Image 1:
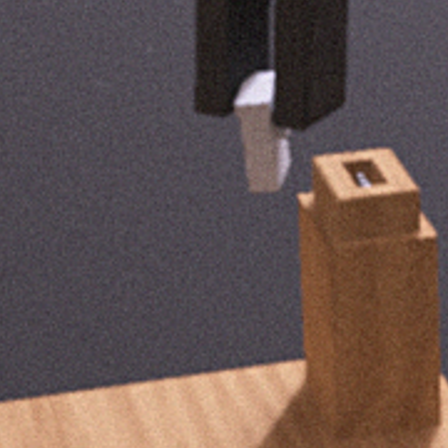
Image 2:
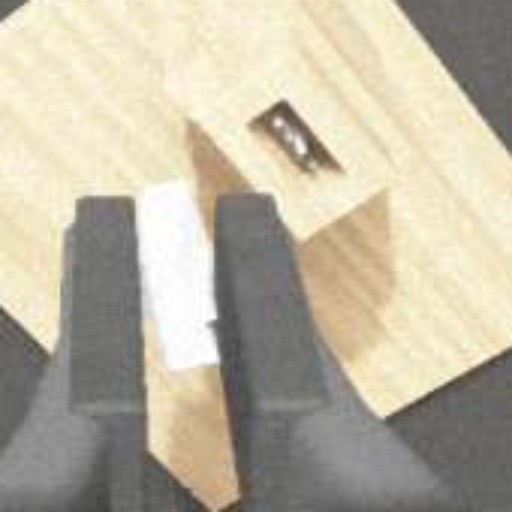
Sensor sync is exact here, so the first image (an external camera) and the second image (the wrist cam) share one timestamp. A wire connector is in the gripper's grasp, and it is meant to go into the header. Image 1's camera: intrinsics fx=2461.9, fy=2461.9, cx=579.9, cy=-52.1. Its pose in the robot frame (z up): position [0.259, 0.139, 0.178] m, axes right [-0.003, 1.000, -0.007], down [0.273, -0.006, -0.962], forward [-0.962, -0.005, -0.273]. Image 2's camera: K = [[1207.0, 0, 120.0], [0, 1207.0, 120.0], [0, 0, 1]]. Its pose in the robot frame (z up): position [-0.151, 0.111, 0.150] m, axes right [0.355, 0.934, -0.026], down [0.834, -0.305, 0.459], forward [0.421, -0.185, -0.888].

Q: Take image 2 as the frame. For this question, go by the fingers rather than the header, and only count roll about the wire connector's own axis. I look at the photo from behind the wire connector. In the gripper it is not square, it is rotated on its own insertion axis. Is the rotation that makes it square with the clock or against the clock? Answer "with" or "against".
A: with
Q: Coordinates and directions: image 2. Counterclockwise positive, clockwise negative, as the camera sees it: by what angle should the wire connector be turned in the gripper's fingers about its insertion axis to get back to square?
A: -19°
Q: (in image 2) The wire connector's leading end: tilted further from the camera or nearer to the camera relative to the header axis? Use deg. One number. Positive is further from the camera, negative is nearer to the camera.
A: -3
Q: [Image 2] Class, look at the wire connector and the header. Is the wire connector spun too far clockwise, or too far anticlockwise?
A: clockwise
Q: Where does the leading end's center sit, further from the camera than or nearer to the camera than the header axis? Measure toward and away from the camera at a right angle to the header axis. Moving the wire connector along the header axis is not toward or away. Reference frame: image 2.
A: Further
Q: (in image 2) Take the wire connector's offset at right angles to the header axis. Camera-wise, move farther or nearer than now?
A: Nearer
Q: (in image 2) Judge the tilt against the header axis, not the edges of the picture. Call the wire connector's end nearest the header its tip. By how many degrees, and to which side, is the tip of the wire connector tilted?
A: 4° to the right
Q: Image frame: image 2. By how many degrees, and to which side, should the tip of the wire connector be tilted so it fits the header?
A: 4° to the left
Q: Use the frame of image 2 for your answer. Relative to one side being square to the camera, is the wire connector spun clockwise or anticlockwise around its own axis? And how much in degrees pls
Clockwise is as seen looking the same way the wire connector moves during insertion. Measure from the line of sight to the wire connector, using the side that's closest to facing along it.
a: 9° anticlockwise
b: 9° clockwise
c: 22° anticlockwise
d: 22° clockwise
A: c
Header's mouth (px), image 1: (364, 172)
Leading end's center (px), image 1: (270, 178)
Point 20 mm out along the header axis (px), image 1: (360, 47)
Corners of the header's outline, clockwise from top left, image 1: (340, 161), (372, 158), (389, 184), (356, 188)
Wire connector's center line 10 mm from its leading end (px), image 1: (261, 116)
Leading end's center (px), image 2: (180, 225)
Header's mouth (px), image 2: (297, 151)
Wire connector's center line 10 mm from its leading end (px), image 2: (175, 286)
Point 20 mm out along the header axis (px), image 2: (321, 263)
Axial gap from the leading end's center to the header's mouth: 0.7 mm
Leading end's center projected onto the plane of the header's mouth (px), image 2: (180, 221)
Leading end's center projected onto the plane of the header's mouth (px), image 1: (270, 182)
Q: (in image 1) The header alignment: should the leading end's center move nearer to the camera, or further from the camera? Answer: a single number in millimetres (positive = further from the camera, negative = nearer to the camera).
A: +2.2
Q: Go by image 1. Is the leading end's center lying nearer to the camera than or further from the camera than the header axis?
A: Nearer
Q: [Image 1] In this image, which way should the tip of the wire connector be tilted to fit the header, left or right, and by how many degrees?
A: Left, 5 degrees
